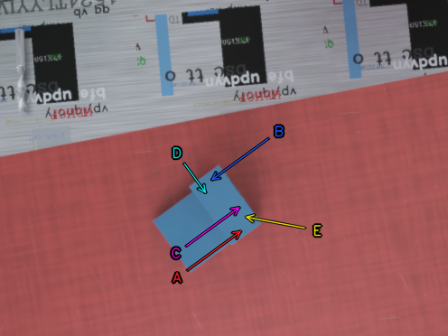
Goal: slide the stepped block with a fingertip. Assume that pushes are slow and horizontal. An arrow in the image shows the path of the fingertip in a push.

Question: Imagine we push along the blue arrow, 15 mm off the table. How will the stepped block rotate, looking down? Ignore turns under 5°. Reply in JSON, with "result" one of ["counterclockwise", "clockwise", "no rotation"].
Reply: {"result": "counterclockwise"}

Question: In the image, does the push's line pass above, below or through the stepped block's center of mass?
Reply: Above it

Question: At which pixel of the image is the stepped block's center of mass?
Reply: (218, 211)

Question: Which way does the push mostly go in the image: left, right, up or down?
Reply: left

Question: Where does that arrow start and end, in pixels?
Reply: From (268, 138) to (212, 179)
